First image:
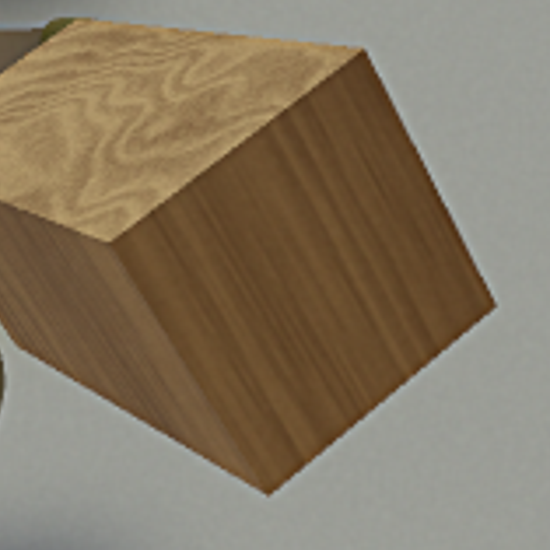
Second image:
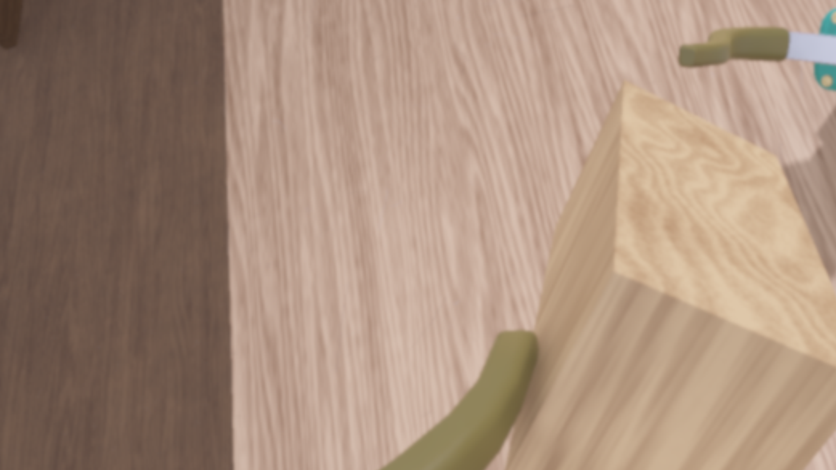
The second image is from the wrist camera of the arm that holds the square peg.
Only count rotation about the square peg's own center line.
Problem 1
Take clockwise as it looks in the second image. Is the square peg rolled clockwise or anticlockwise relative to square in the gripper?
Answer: Clockwise
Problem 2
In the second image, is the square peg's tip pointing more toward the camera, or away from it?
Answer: Away
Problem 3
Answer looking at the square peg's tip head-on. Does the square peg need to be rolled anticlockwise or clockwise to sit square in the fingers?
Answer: Clockwise
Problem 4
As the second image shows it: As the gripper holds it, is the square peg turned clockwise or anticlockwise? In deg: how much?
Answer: Clockwise, 31 degrees
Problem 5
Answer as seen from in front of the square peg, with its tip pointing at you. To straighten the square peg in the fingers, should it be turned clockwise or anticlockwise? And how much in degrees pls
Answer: Clockwise, 31 degrees
